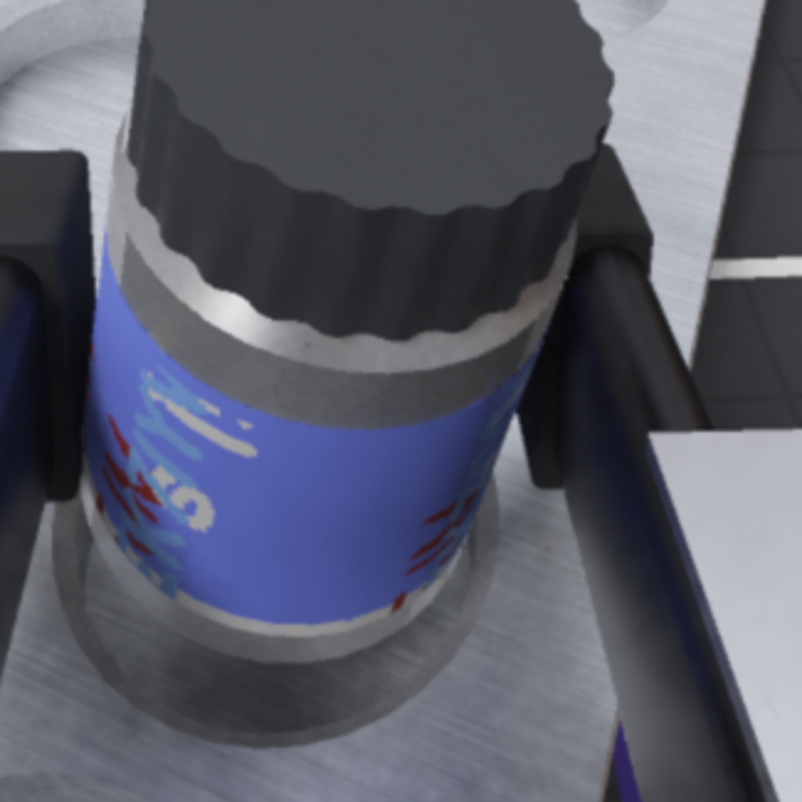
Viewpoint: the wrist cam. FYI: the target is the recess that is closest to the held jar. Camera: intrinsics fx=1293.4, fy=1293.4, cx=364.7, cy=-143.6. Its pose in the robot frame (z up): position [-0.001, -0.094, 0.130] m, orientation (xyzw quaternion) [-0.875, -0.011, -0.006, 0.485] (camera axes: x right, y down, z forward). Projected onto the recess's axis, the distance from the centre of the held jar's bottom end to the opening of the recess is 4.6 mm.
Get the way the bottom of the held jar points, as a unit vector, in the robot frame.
[-0.16, -0.02, -0.99]

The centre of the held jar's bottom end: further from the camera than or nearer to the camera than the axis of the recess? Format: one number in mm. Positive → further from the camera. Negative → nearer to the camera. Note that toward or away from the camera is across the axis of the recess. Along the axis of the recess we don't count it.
0.4

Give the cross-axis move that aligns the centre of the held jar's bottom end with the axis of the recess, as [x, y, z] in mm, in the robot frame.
[0.0, -0.4, 0.0]

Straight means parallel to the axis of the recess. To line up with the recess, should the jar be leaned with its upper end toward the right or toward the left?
Its upper end should be leaned toward the left.

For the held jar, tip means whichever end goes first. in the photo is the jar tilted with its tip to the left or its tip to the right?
left

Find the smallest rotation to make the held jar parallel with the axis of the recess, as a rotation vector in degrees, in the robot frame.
[1, -9, 0]

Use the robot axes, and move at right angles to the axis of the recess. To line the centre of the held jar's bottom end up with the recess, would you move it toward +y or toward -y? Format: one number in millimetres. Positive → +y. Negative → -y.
-0.4
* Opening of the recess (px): (278, 501)
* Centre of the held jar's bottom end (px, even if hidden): (277, 469)
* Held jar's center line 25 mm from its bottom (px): (320, 288)
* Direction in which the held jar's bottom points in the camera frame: [-0.18, 0.84, 0.51]
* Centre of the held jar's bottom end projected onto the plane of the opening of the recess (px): (278, 497)
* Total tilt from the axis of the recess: 9.1°
